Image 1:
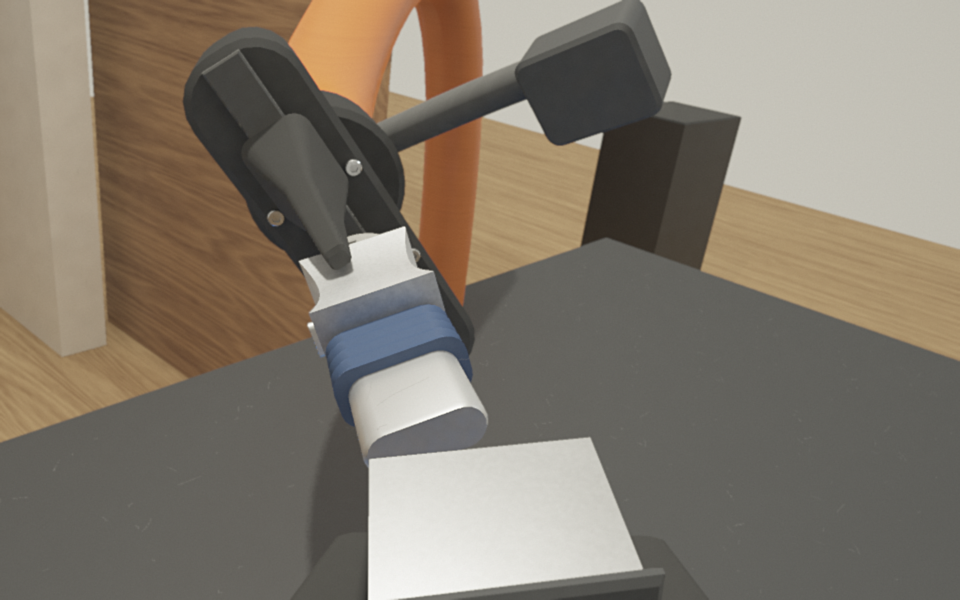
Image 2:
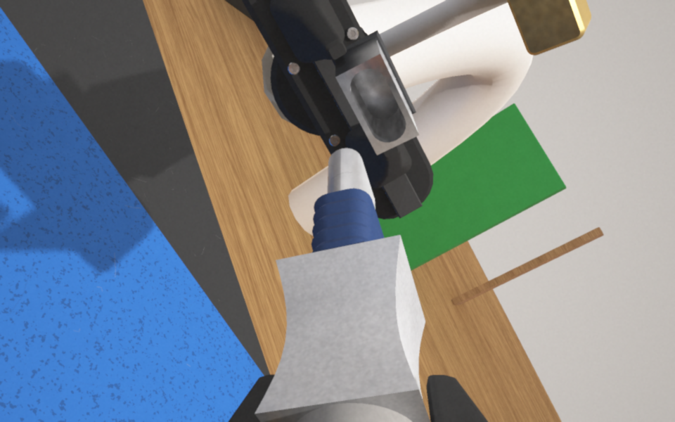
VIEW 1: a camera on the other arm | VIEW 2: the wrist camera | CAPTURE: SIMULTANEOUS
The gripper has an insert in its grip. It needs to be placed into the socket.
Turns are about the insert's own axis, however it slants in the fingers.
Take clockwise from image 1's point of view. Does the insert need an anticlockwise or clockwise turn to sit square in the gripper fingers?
Anticlockwise

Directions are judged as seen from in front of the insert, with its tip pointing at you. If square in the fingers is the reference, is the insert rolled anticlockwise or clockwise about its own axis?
Clockwise
